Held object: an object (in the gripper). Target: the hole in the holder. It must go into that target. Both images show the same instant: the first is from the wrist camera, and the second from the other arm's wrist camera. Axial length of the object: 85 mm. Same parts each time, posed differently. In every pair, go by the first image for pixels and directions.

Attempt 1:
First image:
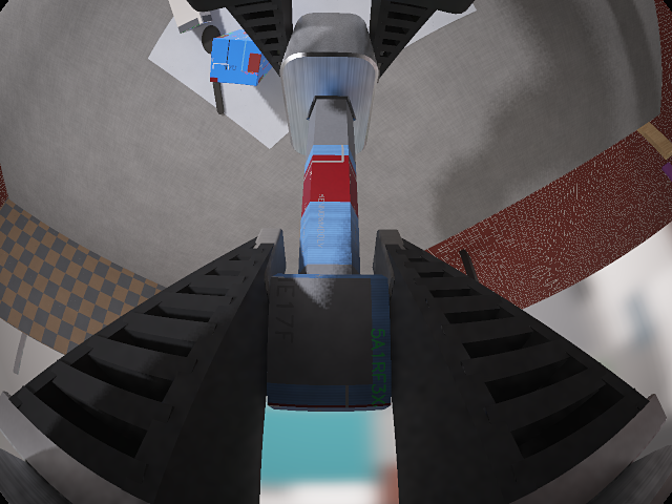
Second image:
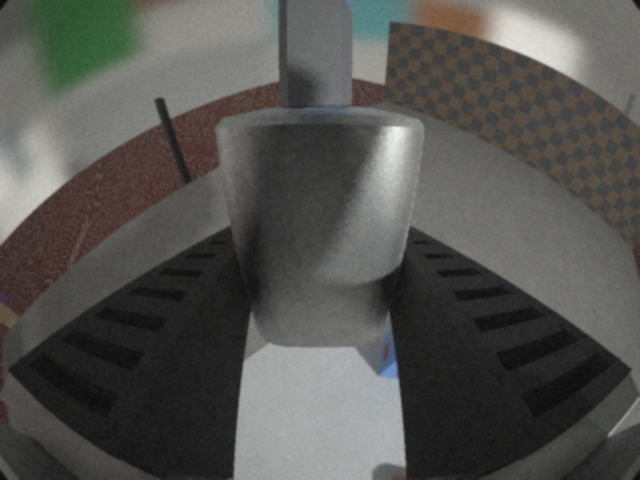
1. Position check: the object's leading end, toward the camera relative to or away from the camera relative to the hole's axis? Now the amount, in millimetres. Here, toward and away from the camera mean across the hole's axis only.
0 mm
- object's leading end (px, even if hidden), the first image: (331, 112)
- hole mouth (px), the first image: (331, 112)
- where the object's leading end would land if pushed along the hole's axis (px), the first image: (331, 112)
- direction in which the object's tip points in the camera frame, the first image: [0.00, -0.94, 0.34]

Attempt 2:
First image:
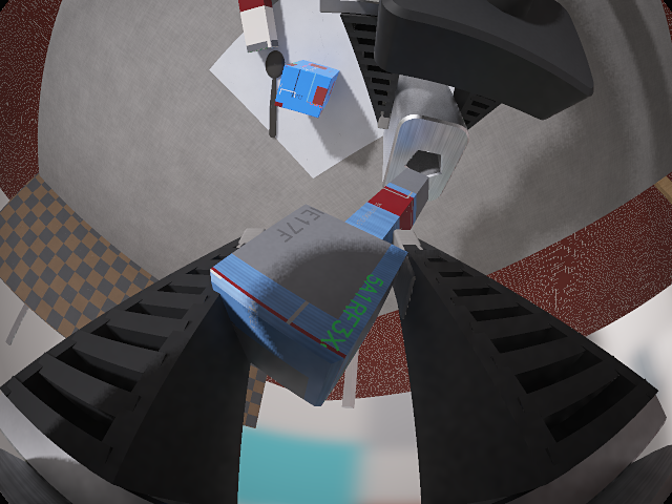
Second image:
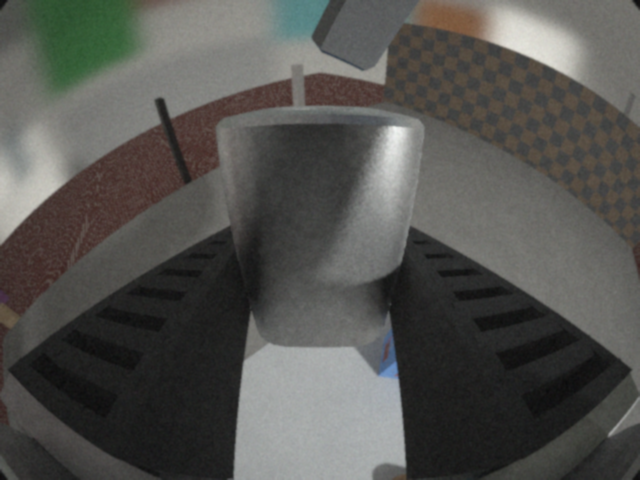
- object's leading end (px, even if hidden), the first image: (413, 185)
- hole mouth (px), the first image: (425, 165)
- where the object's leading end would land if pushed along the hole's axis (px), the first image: (411, 166)
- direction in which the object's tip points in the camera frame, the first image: [0.49, -0.50, 0.71]

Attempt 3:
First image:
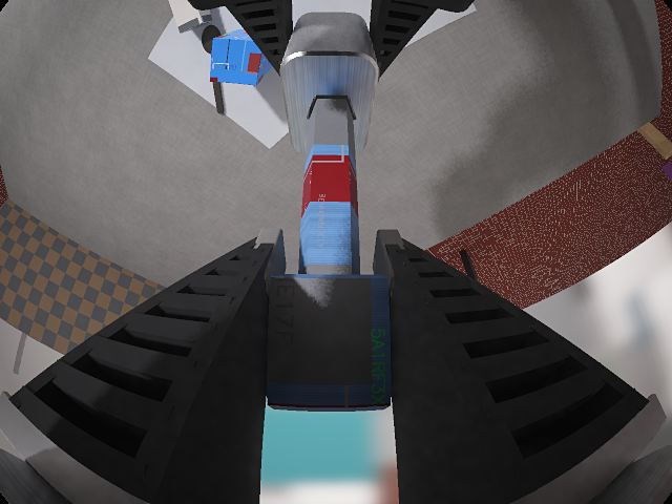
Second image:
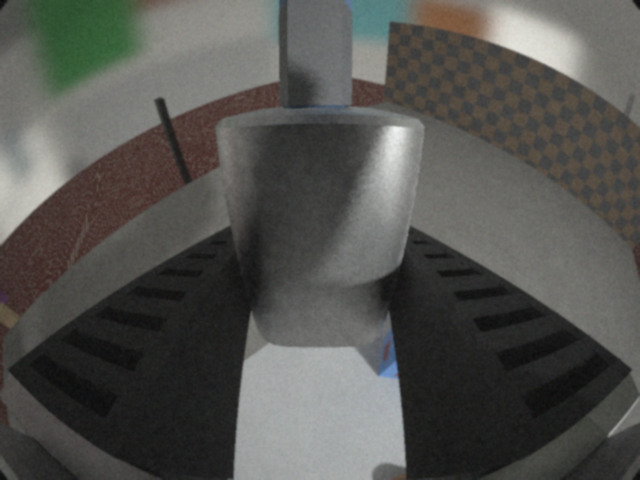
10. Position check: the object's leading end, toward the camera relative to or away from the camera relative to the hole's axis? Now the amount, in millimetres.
0 mm
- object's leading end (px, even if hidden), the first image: (331, 112)
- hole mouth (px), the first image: (331, 112)
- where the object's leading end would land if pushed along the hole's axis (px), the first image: (331, 112)
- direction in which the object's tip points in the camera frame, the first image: [0.00, -0.94, 0.34]
